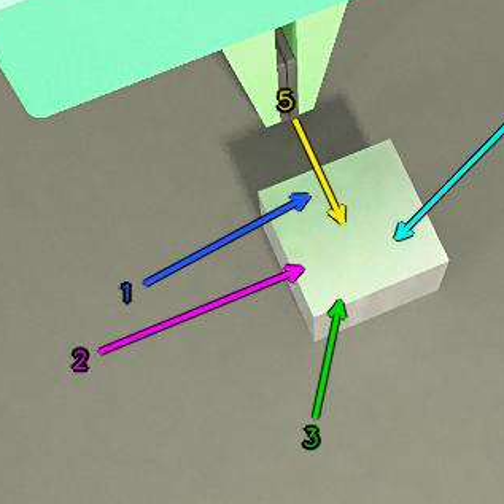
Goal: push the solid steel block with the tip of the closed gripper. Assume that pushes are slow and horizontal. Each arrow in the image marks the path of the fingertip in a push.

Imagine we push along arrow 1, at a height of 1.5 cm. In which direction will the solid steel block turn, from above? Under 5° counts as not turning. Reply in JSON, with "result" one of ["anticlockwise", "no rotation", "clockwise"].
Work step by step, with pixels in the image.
The push goes from [146, 283] to [306, 196].
In the image, it goes mostly right.
The center of mass is at [351, 242]. Projected to the push's height, it's at [351, 237].
The push's line passes above the center of mass.
Pushing right, above the center of mass, turns it clockwise.
Answer: {"result": "clockwise"}
